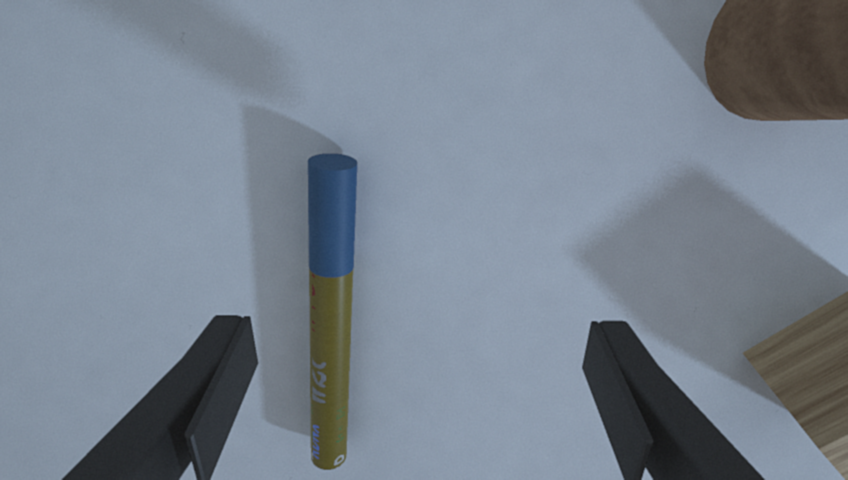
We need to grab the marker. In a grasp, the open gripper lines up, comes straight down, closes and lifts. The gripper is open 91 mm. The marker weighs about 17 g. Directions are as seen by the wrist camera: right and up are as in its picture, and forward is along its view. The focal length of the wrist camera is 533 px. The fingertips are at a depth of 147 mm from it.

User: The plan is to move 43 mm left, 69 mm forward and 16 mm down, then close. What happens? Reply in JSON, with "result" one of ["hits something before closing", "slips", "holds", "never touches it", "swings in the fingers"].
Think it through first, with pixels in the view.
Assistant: Open fingertips: (202, 346) and (427, 350)
Their height above the table: 5 mm
Way in: clear.
The fingers overlap it by 11 mm from their tips.
Width at the pads: 17 mm
Once gripped, the pads press on it head-on.
Weight: about 17 g
Center of mass: (330, 330), 11 mm horizontally from the middle of where it's gripped
The pads can hold that.
Answer: {"result": "holds"}
